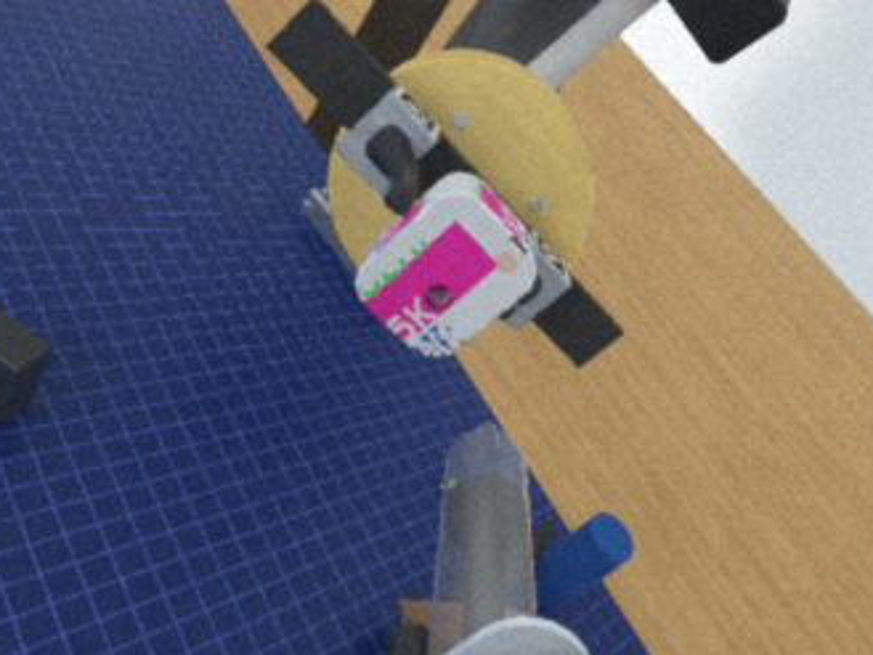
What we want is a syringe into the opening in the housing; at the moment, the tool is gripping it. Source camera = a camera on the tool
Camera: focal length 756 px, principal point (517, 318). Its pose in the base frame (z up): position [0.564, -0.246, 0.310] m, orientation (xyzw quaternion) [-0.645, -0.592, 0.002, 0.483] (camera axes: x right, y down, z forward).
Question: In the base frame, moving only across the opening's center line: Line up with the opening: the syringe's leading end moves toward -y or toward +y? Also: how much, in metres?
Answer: -y, 0.0209 m
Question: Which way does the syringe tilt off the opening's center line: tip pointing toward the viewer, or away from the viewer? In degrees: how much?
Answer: 0°
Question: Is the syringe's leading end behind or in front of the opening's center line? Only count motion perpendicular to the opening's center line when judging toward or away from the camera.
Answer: behind
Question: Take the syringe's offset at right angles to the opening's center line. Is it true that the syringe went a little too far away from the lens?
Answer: Yes
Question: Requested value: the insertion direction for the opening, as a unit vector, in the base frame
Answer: [-0.85, 0.47, -0.24]
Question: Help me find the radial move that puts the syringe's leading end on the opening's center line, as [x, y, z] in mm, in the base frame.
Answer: [-17.1, -20.9, 18.8]
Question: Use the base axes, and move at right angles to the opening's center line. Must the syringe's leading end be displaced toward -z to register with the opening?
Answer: no
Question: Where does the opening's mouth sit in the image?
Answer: (438, 297)
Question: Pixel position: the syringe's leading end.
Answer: (486, 429)
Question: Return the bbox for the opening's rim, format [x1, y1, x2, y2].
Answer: [424, 284, 453, 310]
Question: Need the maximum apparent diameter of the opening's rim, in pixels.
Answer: 29 px
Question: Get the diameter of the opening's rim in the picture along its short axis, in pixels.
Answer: 26 px
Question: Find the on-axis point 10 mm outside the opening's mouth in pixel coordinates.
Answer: (435, 315)
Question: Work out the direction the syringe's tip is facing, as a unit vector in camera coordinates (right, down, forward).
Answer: [-0.03, -0.42, 0.91]
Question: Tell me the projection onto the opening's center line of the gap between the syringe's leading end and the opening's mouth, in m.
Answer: 0.0060 m
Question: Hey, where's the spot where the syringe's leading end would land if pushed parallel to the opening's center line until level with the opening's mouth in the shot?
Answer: (487, 415)
